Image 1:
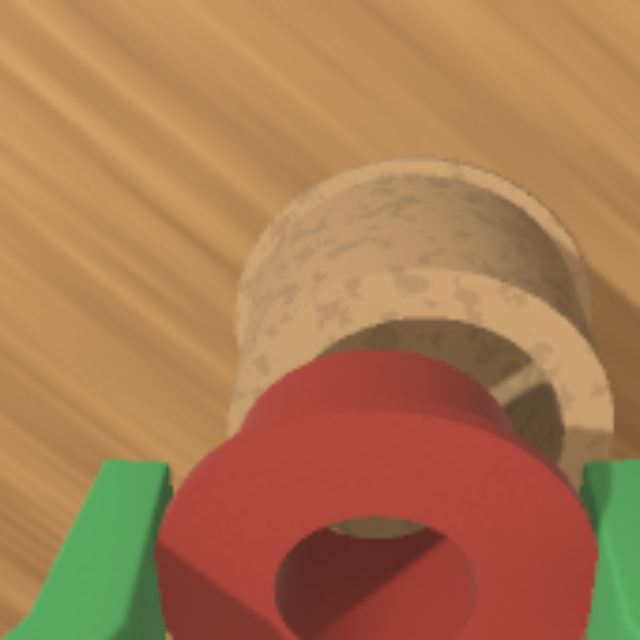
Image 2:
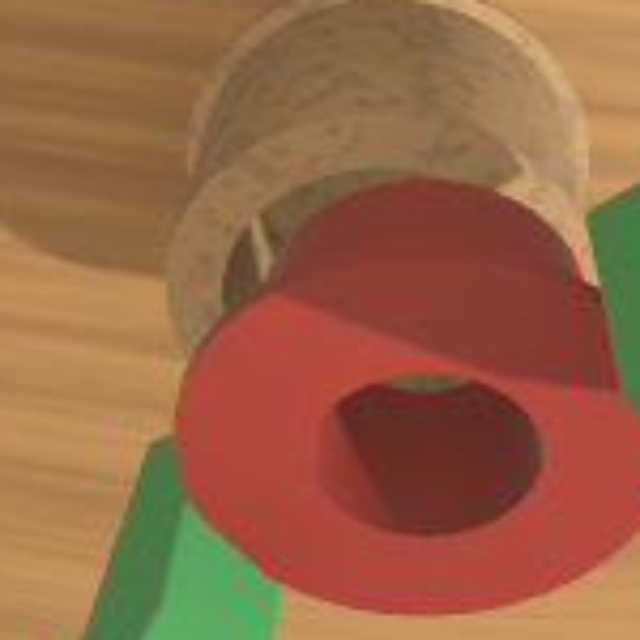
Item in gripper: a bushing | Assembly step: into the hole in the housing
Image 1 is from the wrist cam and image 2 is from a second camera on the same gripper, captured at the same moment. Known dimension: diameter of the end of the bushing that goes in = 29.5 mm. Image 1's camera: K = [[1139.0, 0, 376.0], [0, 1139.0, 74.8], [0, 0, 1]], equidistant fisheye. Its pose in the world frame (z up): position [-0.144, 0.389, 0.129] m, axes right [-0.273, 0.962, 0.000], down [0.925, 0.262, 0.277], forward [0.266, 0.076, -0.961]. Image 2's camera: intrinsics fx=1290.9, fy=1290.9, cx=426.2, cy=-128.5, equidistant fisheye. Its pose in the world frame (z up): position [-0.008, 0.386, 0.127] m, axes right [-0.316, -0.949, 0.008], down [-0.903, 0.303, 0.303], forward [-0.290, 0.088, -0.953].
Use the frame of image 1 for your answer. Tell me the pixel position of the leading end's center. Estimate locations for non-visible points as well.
(376, 471)

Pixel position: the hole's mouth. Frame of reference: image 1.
(421, 442)

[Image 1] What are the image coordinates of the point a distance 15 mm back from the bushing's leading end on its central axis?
(376, 565)

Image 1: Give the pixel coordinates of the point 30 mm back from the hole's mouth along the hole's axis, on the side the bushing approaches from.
(433, 636)

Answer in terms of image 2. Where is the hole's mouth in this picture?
(382, 305)

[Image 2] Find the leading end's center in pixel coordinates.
(424, 316)

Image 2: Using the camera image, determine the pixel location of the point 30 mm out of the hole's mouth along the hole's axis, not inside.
(374, 533)

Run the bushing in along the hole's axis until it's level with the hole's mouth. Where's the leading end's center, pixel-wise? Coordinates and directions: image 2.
(424, 281)

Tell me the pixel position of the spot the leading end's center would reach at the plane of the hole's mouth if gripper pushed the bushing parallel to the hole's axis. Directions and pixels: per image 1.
(376, 442)
